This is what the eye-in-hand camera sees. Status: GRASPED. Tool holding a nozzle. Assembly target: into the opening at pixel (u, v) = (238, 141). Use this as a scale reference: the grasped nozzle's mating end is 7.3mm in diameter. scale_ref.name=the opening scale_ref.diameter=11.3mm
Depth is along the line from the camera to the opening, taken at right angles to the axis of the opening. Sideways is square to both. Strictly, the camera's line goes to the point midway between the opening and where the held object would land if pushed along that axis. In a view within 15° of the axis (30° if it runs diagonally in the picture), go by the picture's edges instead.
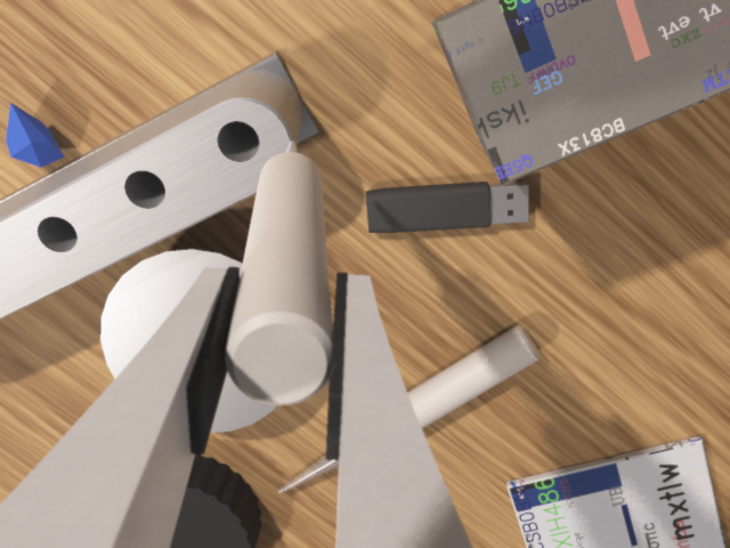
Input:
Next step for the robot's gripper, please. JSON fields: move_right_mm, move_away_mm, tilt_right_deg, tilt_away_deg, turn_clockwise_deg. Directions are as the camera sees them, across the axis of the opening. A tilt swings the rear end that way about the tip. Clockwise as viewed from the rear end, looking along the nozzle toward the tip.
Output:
{"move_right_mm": -13.1, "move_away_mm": 9.0, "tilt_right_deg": -2, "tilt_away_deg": 5, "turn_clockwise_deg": 0}
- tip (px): x=292, y=143
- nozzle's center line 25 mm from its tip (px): x=291, y=171
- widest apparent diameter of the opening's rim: 43 px
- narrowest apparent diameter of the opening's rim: 39 px
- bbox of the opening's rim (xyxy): [217, 121, 259, 162]
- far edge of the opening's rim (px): x=231, y=160
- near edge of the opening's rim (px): x=245, y=123
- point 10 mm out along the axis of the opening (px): x=232, y=153
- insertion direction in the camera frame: [0.00, -0.47, 0.88]
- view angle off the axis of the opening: 19.5°
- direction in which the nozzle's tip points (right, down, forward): [-0.07, -0.42, 0.90]
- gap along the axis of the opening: 11 mm
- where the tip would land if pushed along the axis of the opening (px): x=296, y=131
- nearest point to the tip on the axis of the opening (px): x=232, y=154
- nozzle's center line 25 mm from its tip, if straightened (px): x=283, y=177
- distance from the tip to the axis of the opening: 16 mm
